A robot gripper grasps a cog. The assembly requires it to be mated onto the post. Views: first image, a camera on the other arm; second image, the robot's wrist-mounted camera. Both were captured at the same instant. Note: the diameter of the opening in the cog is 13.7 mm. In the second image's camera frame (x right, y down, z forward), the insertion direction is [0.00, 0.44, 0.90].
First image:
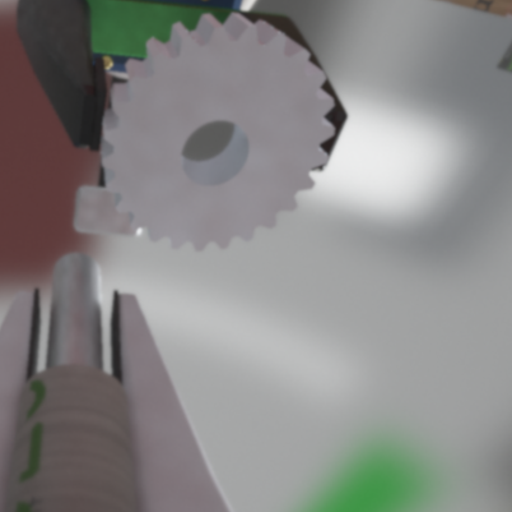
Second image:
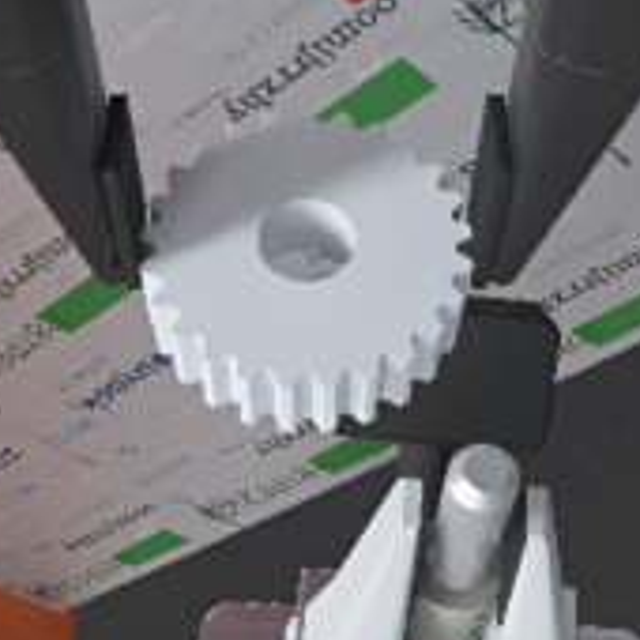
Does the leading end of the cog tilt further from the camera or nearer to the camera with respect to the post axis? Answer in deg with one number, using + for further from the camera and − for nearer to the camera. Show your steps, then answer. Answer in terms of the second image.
If it were straight, the cog would be seen about 31° from end-on
It's seen about 31° from end-on
Its rear end leans 31 - 31 = 0°
Final answer: 0
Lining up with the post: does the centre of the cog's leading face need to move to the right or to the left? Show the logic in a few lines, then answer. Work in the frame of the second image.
Leading end at [306, 289], post at [485, 472]
Gap along the axis ≈ 6.6 mm
Pushed straight on, it lands at [306, 311]
Its miss has a component of 198.4 px to the left
Scale that way ≈ 6.81 px/mm
Offset = 198.4 / 6.81 = 29.1 mm
Final answer: right
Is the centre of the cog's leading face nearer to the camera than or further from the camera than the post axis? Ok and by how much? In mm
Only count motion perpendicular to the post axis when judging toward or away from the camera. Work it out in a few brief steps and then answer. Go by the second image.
Leading end at [306, 289], post at [485, 472]
Gap along the axis ≈ 6.6 mm
Pushed straight on, it lands at [306, 311]
Its miss has a component of 136.8 px further from the camera
Scale that way ≈ 6.09 px/mm
Offset = 136.8 / 6.09 = 22.5 mm
Final answer: 22.5 mm further
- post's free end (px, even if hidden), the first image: [76, 267]
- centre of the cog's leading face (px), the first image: [214, 154]
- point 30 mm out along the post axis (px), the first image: [78, 206]
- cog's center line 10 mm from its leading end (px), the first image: [206, 137]
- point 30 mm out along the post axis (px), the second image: [513, 376]
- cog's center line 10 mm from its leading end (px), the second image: [306, 253]
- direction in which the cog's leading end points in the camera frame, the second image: [0.00, 0.44, 0.90]
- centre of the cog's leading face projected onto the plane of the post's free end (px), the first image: [221, 167]
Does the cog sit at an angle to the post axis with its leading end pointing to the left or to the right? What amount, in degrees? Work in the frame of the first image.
0 degrees
